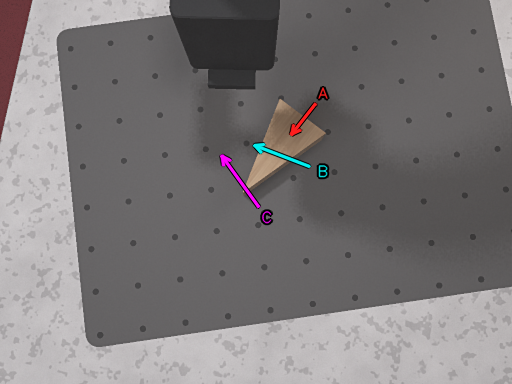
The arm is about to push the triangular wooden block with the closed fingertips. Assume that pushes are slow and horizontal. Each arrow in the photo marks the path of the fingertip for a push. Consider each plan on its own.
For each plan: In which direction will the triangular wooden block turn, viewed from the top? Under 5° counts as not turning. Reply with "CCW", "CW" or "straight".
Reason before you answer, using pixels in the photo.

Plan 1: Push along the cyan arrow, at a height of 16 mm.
Center of mass: [282, 144]
Path: [309, 166] to [254, 145]
Looking along the push, its line passes 10 mm left of the center of mass.
Pushing on the left turns it clockwise.
Answer: CW

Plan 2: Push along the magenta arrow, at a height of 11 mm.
Center of mass: [282, 144]
Path: [258, 206] to [222, 156]
Looking along the push, its line passes 51 mm left of the center of mass.
Pushing on the left turns it clockwise.
Answer: CW
